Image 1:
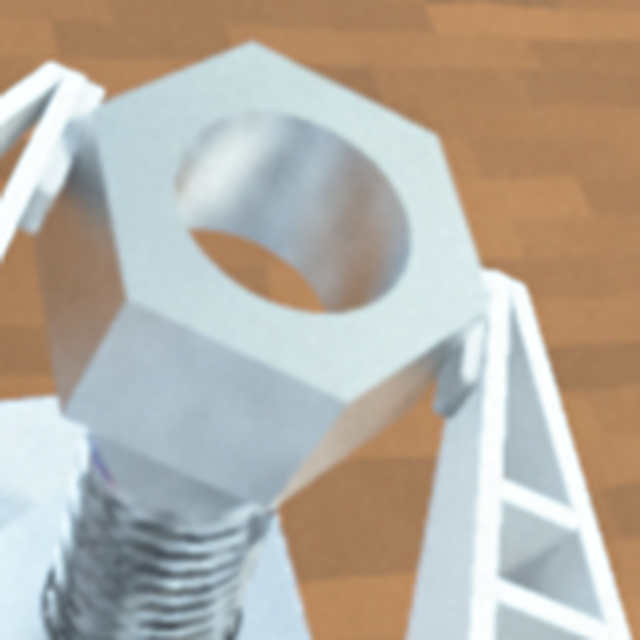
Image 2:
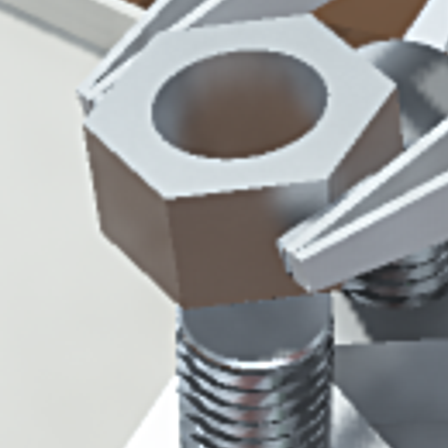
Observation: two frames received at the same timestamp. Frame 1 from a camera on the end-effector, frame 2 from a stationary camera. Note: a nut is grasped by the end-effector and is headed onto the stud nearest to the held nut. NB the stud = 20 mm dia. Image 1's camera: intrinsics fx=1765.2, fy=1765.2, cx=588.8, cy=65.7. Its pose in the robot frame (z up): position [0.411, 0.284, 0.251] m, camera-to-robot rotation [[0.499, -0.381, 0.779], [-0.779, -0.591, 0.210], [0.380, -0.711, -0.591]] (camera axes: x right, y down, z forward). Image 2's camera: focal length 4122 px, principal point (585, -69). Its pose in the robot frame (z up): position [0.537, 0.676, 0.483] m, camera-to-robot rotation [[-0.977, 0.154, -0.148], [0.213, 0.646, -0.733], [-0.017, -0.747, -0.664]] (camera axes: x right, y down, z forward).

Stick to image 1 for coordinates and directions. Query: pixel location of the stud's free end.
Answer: (193, 432)
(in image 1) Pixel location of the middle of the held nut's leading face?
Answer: (224, 324)
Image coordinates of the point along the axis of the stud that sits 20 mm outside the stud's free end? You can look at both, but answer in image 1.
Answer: (232, 298)
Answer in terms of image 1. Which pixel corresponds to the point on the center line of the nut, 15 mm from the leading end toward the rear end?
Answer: (288, 223)
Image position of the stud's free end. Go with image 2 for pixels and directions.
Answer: (255, 306)
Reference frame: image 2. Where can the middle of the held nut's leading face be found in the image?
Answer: (255, 215)
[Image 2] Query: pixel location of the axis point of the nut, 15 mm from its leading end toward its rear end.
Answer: (241, 117)
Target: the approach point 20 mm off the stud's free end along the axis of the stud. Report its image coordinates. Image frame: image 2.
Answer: (255, 194)
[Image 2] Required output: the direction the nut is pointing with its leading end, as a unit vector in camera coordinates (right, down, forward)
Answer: [0.06, 0.81, 0.58]
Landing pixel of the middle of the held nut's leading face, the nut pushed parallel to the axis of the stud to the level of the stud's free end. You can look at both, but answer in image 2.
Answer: (255, 306)
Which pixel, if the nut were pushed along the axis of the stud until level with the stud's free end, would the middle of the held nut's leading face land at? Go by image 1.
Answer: (193, 431)
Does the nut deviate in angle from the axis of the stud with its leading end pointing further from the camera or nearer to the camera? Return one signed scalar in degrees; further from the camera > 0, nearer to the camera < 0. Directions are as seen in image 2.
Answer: -8
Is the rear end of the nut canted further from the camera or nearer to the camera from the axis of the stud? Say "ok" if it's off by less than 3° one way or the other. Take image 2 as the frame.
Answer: further
